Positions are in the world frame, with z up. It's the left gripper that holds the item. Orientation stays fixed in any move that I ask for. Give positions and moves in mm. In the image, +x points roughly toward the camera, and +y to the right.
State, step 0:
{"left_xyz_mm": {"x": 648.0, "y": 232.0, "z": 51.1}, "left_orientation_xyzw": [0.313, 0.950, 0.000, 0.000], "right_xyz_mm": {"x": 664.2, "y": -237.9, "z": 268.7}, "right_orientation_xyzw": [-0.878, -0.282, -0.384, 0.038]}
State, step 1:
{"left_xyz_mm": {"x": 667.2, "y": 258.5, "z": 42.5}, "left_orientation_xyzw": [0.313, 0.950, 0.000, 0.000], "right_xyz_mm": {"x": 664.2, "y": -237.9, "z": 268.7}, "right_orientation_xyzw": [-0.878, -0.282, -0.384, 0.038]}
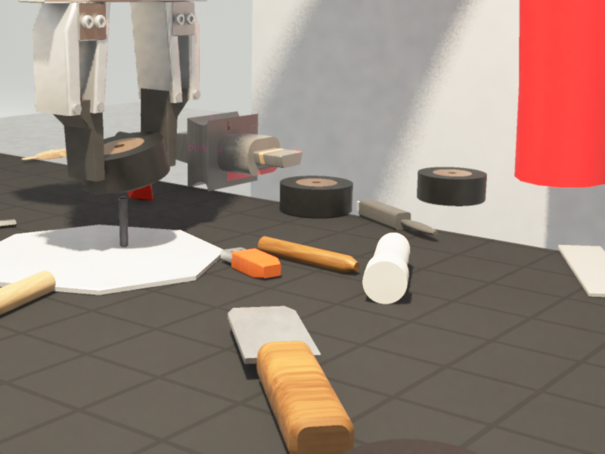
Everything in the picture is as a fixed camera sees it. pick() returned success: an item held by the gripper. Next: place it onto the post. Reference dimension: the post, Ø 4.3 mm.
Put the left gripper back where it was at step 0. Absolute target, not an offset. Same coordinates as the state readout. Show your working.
Now at {"x": 667.2, "y": 258.5, "z": 42.5}
Move by {"x": -19.2, "y": -26.5, "z": 8.6}
x: 667.2 - 19.2 = 648.0
y: 258.5 - 26.5 = 232.0
z: 42.5 + 8.6 = 51.1
Final answer: {"x": 648.0, "y": 232.0, "z": 51.1}
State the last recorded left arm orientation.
[0.313, 0.950, 0.000, 0.000]
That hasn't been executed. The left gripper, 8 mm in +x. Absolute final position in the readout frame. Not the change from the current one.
{"x": 675.2, "y": 258.5, "z": 42.5}
